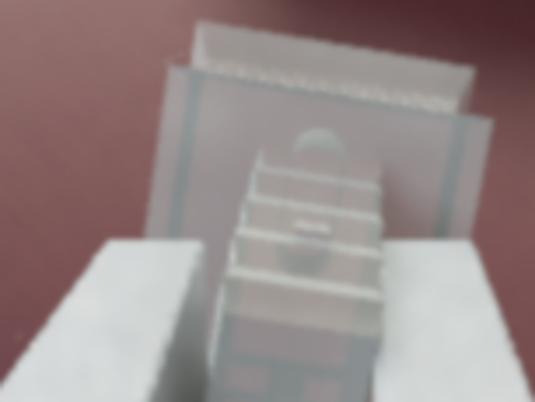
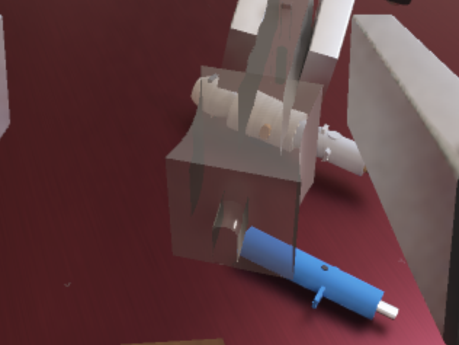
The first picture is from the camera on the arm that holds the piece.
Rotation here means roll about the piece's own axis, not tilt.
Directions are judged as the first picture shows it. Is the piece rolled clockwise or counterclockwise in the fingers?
clockwise

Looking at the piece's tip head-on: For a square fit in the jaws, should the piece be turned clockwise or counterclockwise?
clockwise
